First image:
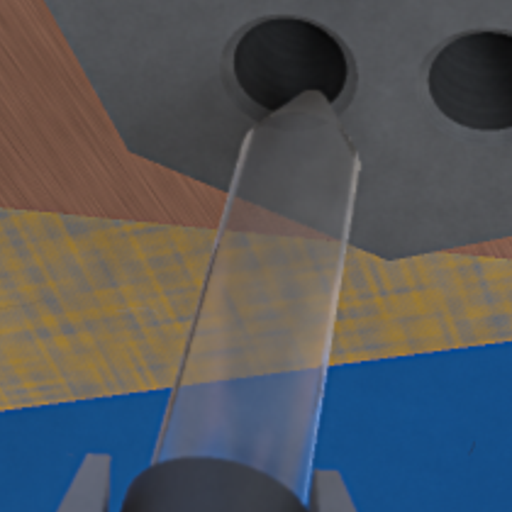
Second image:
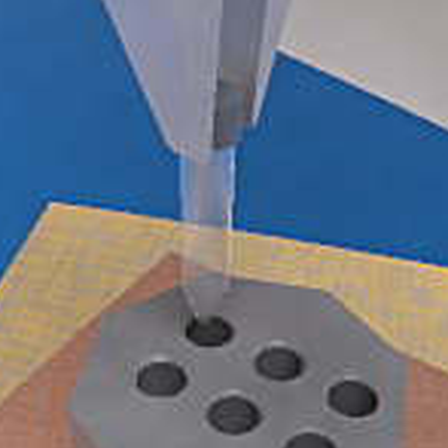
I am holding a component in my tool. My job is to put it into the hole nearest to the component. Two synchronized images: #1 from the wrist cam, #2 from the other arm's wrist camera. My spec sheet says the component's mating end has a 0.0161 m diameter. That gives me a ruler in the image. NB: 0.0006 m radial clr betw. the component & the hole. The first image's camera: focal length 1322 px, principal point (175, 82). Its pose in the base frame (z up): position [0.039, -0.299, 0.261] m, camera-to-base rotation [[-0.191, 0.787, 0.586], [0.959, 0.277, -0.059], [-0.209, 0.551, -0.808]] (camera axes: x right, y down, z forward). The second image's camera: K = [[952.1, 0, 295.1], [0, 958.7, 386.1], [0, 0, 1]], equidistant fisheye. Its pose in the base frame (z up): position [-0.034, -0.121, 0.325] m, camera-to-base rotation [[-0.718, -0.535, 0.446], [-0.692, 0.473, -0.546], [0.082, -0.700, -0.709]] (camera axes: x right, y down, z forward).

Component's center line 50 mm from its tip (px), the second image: (206, 200)
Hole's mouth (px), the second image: (209, 327)
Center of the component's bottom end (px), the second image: (203, 319)
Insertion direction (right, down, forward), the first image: [0.21, -0.55, 0.81]
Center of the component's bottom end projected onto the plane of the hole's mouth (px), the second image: (203, 335)
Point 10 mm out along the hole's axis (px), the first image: (278, 111)
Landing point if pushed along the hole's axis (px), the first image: (319, 72)
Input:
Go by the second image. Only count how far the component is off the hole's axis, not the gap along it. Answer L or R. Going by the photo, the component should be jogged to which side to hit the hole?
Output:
R
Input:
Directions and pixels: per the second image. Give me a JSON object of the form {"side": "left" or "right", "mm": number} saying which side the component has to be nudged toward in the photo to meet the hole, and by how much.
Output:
{"side": "right", "mm": 2}
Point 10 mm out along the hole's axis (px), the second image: (209, 306)
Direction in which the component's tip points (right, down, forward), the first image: [0.21, -0.55, 0.81]
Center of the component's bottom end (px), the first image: (312, 101)
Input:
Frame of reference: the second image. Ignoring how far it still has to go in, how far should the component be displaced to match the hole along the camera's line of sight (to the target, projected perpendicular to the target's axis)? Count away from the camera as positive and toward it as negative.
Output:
+4 mm
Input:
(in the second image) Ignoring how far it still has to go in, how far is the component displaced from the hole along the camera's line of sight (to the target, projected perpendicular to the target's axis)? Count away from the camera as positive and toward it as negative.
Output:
-4 mm
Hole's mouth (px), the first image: (288, 73)
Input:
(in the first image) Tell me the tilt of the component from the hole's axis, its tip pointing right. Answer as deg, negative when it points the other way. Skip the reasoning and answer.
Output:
0
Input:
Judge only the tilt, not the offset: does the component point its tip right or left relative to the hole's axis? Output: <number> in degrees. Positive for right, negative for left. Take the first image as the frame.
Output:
0
